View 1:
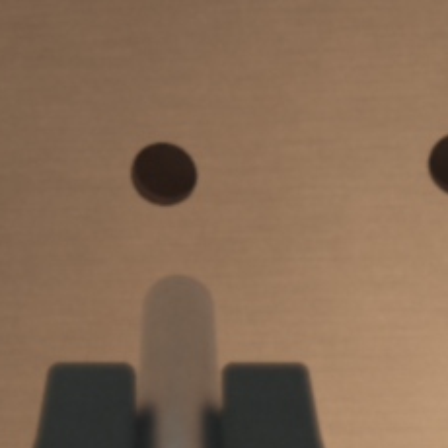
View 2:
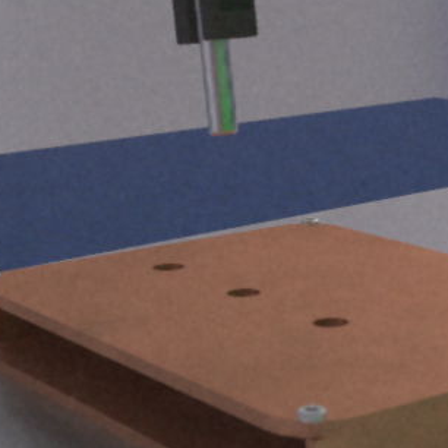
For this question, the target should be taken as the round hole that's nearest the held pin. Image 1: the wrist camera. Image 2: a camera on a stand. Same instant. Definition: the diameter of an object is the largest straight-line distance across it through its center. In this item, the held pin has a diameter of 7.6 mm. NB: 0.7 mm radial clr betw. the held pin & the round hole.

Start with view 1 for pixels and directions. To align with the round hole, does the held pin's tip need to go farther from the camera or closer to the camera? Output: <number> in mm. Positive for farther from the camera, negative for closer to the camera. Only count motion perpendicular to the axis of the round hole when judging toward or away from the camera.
2.6

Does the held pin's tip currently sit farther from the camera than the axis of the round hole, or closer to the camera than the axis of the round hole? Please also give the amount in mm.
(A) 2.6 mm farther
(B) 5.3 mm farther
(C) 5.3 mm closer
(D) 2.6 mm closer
D

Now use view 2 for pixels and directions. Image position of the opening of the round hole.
(243, 292)

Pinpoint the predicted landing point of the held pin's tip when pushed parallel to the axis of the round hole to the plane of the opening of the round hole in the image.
(229, 287)

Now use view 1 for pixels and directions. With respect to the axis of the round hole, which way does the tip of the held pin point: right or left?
left

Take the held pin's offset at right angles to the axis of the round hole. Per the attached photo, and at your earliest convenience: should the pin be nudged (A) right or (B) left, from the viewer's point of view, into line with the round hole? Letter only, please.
B

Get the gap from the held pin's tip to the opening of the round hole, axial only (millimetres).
41.1

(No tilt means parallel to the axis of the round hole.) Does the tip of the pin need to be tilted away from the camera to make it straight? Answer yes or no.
no

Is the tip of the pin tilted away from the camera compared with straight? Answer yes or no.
yes

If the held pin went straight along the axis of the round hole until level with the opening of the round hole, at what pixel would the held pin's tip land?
(220, 176)

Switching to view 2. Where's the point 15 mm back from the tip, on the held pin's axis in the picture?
(217, 76)

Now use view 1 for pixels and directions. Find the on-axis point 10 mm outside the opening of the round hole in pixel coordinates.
(152, 200)

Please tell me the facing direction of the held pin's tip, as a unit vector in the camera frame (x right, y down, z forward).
[0.00, -0.25, 0.97]

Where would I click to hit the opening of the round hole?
(163, 174)

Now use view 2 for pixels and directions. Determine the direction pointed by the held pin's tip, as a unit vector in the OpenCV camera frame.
[0.09, 0.99, 0.10]

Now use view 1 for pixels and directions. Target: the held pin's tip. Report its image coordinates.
(178, 305)

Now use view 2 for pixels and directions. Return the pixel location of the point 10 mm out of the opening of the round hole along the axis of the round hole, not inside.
(242, 255)

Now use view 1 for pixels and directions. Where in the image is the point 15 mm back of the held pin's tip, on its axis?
(178, 368)

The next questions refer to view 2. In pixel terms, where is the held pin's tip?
(223, 134)

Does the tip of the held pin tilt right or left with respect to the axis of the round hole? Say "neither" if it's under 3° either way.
right

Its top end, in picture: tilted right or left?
left
